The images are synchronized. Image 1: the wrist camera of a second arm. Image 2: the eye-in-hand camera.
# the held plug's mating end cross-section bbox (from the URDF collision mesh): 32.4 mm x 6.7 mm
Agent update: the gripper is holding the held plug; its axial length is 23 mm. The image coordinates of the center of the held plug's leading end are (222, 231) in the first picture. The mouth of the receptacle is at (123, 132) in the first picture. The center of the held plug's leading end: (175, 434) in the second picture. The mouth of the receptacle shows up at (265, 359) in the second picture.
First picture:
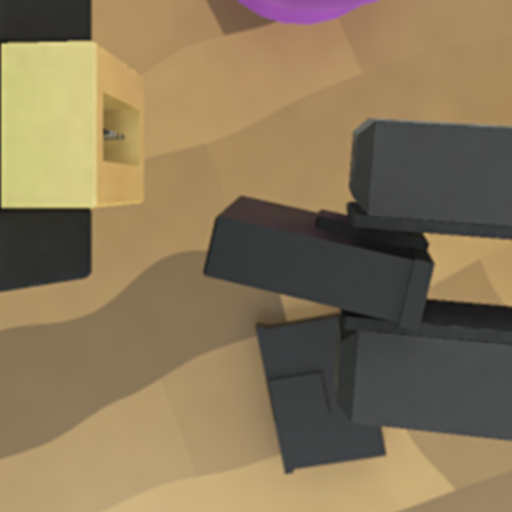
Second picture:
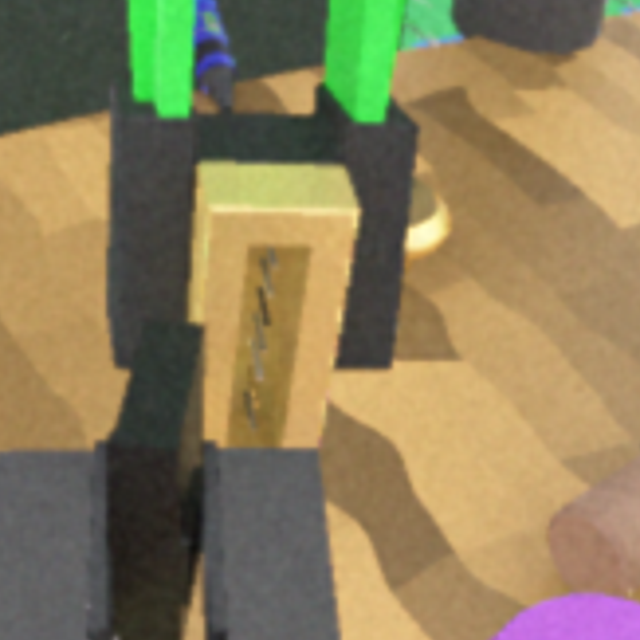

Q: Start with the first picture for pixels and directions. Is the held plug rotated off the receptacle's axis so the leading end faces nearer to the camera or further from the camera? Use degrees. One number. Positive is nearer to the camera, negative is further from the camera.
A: -1
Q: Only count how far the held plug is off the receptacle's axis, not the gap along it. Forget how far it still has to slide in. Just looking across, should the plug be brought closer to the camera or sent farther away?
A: closer
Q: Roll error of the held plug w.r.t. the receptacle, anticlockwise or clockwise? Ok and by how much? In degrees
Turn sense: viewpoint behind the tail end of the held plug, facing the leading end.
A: 4° anticlockwise
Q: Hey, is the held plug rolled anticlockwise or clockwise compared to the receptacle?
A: Anticlockwise
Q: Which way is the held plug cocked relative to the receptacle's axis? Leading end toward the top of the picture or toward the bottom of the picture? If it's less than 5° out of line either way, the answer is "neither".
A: Up
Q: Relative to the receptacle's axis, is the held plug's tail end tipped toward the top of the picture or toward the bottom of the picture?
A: Down
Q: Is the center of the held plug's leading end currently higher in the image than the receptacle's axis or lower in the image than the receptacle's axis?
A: Lower
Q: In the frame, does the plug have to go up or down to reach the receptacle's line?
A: It has to go up in the frame.
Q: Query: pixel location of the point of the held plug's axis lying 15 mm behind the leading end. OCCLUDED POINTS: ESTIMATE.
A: (349, 260)
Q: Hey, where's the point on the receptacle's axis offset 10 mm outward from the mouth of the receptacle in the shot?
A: (207, 132)
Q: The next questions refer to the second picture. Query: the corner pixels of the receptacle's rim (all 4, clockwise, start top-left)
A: (247, 245), (312, 246), (280, 460), (223, 460)
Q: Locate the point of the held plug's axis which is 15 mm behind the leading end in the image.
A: (156, 521)
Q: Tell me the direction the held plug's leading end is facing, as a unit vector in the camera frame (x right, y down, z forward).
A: [0.14, -0.70, 0.70]
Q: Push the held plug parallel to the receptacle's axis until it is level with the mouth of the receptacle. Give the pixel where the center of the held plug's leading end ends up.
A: (168, 372)
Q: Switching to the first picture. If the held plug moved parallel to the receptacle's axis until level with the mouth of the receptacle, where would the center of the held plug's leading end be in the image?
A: (125, 230)
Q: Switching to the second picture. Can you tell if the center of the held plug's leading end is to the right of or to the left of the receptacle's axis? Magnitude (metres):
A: 0.0120 m left
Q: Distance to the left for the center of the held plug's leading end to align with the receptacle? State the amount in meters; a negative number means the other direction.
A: -0.0120
